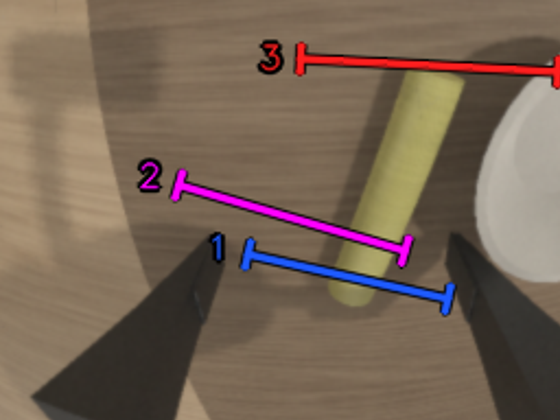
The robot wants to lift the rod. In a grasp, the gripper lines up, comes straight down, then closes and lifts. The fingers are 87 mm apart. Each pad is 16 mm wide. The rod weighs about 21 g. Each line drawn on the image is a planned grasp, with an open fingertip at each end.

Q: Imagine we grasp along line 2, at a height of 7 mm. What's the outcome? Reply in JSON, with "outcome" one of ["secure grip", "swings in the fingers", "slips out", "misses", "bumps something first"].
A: {"outcome": "secure grip"}
